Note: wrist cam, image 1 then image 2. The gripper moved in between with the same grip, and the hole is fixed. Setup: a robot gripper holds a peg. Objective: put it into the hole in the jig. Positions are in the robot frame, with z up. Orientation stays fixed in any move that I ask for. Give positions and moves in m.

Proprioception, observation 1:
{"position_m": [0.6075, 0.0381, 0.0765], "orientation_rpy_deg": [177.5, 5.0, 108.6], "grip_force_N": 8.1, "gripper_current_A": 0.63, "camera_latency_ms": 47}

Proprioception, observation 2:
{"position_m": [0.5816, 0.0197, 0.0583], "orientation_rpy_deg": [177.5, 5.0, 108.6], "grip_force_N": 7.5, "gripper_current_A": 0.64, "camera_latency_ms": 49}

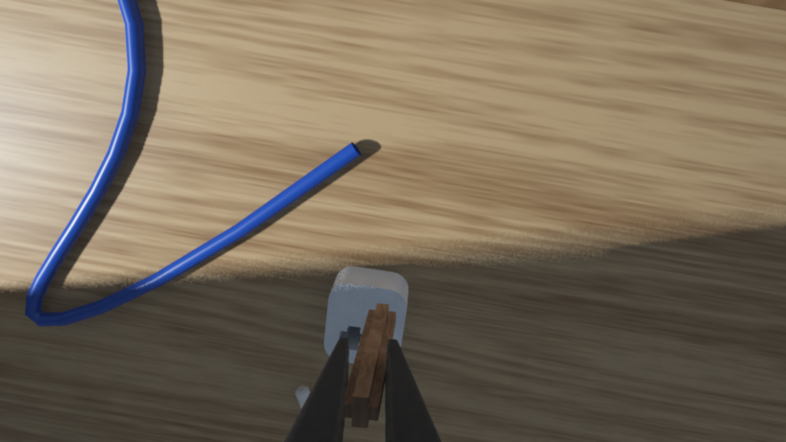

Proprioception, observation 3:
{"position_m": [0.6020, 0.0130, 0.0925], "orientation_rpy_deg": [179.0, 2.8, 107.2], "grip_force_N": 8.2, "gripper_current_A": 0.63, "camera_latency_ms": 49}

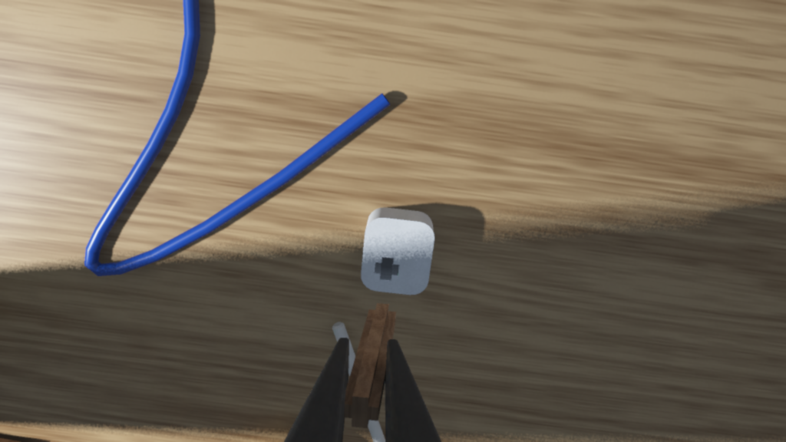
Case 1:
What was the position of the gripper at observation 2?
[0.5816, 0.0197, 0.0583]
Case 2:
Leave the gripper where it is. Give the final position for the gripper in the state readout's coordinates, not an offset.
[0.6020, 0.0130, 0.0925]
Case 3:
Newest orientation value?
[179.0, 2.8, 107.2]
